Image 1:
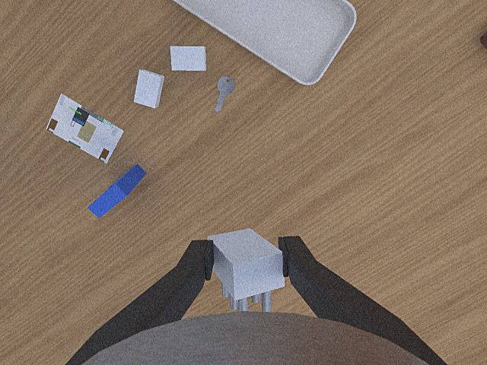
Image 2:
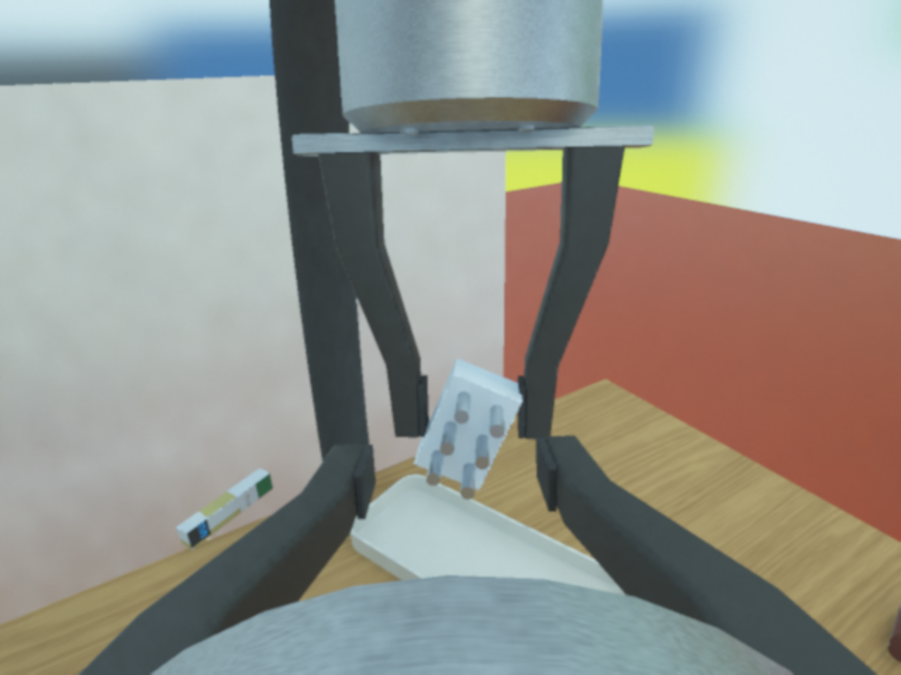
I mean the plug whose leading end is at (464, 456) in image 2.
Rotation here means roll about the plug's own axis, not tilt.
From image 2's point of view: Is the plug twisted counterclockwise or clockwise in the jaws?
clockwise

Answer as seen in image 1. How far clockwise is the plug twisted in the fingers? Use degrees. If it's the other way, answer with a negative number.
-23

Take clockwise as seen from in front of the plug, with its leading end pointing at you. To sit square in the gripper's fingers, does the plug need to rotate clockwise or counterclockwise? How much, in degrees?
counterclockwise, 23°

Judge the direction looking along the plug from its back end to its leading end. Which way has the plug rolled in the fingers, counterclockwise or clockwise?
counterclockwise
